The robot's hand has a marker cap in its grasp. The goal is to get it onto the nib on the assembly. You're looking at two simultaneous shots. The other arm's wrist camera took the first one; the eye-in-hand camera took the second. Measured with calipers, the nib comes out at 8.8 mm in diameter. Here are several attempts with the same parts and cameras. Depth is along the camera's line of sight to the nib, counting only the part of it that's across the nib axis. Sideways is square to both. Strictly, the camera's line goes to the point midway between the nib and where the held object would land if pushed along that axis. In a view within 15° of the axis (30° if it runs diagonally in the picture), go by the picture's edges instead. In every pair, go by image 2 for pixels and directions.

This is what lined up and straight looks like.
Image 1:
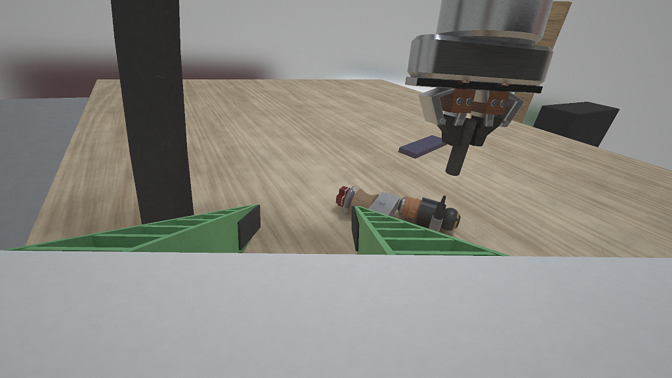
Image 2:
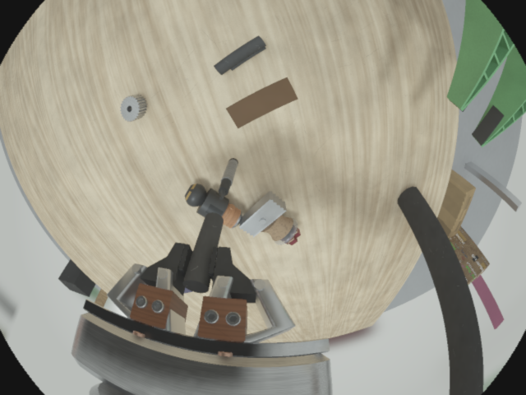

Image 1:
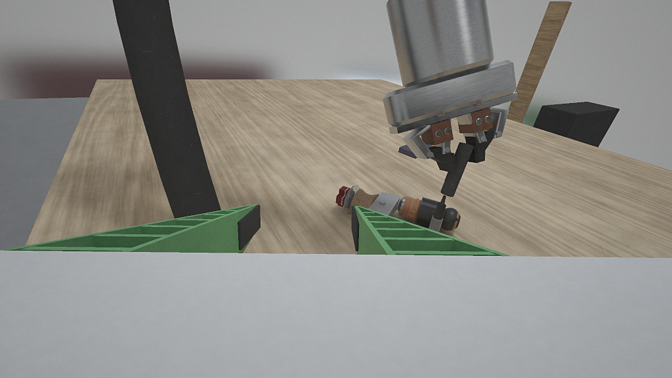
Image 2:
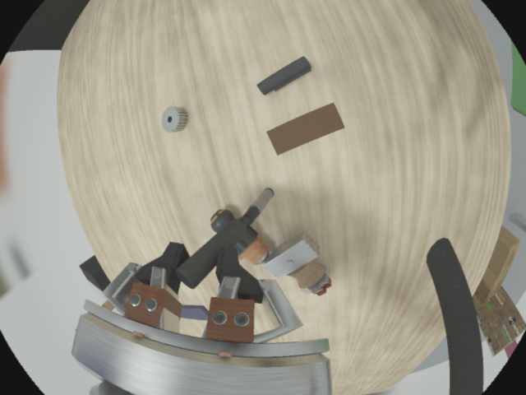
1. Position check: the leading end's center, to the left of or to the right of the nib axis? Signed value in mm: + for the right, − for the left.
-1.4
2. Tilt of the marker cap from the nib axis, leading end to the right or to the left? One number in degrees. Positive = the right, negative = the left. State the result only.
5
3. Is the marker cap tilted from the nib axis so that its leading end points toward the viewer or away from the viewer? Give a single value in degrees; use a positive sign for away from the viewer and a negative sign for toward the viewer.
-10
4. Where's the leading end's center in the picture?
[238, 227]
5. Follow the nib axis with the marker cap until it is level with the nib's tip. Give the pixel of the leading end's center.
[239, 225]
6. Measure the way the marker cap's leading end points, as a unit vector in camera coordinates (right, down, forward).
[0.43, -0.39, 0.81]
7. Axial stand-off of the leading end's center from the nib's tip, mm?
2.5 mm

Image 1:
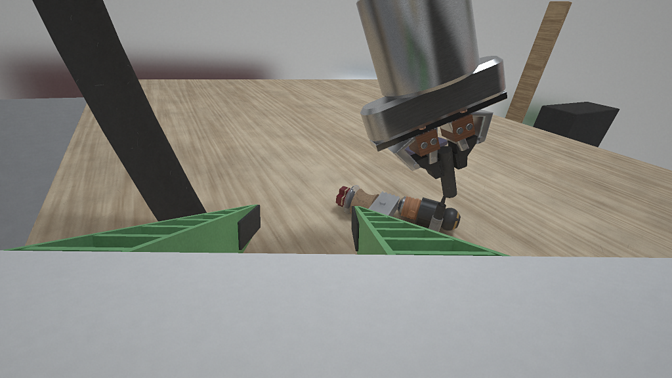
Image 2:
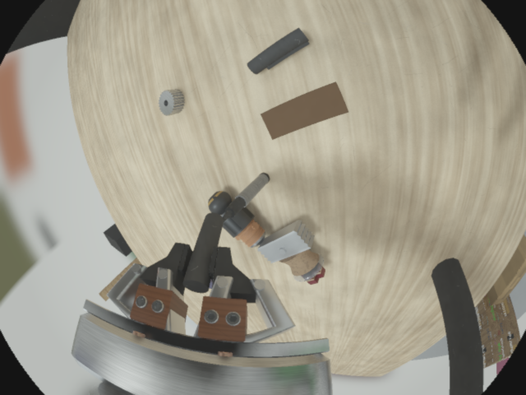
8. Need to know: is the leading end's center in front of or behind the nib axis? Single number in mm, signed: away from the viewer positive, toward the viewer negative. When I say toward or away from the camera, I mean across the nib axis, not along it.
0.9
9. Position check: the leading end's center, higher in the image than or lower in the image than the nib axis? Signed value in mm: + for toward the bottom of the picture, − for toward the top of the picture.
-3.9
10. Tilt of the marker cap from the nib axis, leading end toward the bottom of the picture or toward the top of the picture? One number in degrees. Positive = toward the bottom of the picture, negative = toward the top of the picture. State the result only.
-19
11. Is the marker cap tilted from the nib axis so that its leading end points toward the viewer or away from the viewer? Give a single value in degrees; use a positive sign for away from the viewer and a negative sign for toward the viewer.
15
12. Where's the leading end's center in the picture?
[214, 219]
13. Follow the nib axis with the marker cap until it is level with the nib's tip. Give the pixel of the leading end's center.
[217, 216]
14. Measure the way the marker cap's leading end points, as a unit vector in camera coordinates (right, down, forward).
[-0.01, -0.55, 0.84]
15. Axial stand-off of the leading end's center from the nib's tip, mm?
3.3 mm

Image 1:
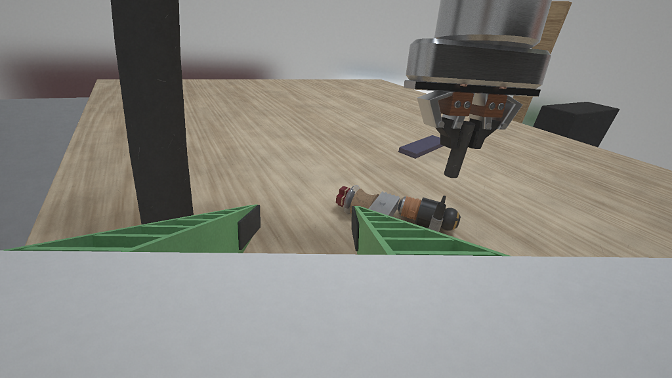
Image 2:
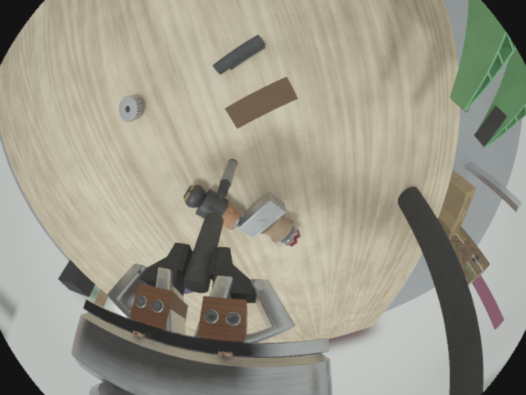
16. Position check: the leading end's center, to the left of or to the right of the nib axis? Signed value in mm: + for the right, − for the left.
0.5
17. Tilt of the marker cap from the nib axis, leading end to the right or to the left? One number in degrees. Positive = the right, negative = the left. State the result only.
0
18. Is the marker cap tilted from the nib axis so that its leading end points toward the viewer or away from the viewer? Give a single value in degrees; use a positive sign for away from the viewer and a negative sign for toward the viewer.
0
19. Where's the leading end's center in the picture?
[214, 219]
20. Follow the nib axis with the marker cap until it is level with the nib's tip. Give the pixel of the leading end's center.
[220, 200]
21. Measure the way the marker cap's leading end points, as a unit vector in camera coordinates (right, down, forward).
[-0.01, -0.55, 0.83]
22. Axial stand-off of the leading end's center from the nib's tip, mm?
21.7 mm
